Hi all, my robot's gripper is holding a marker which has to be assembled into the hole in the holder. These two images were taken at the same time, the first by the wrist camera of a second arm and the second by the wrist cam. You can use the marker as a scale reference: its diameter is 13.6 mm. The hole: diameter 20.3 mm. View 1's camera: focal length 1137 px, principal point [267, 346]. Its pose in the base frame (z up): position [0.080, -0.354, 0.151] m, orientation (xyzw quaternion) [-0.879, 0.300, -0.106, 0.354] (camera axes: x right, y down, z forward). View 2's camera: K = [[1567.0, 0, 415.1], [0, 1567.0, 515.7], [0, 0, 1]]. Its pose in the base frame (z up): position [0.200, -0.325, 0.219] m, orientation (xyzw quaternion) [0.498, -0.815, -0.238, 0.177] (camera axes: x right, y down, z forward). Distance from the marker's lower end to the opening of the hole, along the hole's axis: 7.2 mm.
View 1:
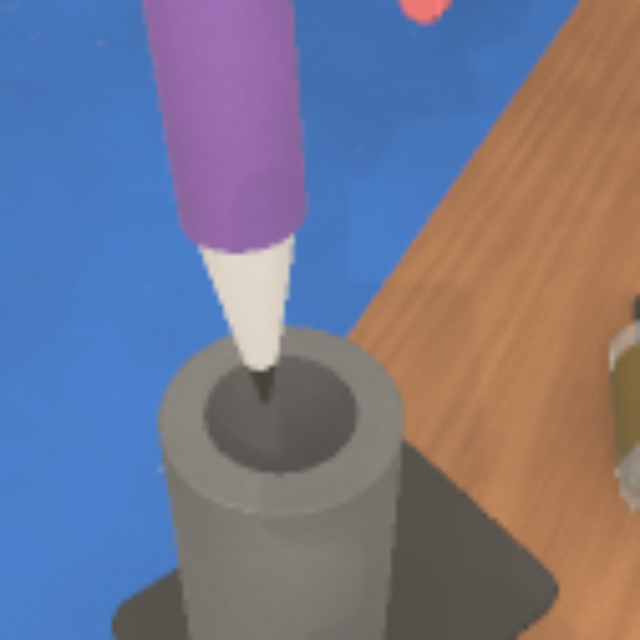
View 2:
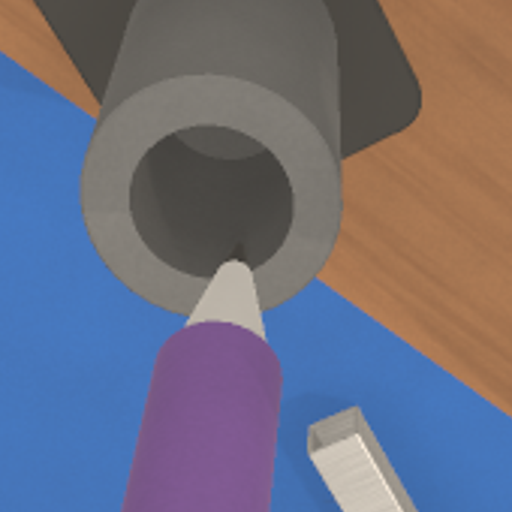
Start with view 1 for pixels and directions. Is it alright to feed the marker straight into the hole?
Not yet. Swing the marker's back end 3° right, pivoting on its leading end. Move the marker 3.9 mm farther from the camera. Then push it straight in.

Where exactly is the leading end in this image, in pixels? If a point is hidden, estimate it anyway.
[265, 399]

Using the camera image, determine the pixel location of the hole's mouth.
[280, 411]

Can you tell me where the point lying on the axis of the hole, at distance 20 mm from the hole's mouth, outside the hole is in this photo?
[277, 303]

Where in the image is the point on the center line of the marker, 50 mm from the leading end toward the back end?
[222, 39]

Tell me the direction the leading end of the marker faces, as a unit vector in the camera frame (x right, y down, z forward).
[0.08, 0.70, 0.71]

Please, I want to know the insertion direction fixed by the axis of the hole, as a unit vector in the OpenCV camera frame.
[0.03, 0.69, 0.73]

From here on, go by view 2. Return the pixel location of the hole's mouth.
[211, 204]

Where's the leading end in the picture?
[239, 247]

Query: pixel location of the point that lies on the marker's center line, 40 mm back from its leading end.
[209, 431]

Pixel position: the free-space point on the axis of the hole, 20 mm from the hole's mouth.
[202, 274]

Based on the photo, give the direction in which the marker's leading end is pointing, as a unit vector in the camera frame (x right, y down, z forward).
[-0.01, -0.60, 0.80]

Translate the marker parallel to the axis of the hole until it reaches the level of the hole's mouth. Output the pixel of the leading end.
[241, 222]

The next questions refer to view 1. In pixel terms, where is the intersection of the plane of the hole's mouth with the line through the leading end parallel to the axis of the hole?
[267, 435]

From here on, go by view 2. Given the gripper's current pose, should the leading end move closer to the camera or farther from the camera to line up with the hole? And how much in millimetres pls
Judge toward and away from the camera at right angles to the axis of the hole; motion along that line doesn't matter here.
Closer, 1.9 mm

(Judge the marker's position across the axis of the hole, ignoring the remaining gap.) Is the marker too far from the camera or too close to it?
Too far from the camera, by 1.9 mm.
